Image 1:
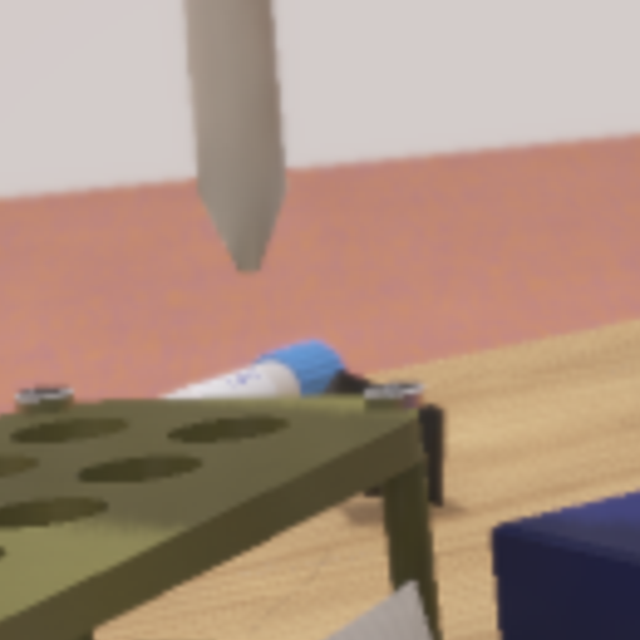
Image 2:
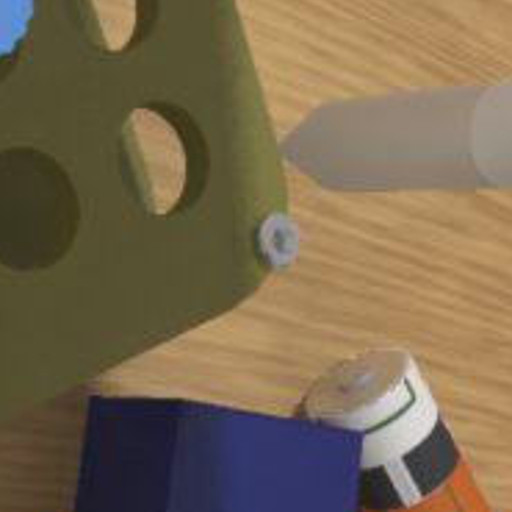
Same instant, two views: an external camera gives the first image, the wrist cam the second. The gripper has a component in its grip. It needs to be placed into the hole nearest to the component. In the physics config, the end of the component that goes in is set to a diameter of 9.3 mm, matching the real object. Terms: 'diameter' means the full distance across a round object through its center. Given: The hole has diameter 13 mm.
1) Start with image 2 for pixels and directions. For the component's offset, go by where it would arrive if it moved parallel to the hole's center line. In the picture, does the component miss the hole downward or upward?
It misses downward in the picture.
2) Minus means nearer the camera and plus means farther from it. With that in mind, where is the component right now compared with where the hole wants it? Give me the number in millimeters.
+4.1 mm
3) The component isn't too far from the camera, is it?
Yes, it is.
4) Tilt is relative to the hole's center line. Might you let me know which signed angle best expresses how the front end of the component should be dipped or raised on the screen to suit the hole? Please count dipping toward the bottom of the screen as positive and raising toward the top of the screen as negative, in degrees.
+5°
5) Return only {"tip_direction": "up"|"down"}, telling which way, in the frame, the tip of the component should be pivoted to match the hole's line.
{"tip_direction": "down"}
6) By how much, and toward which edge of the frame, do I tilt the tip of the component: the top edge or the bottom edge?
5° toward the bottom edge
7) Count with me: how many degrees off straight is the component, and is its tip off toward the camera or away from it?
5 degrees, away from the camera.
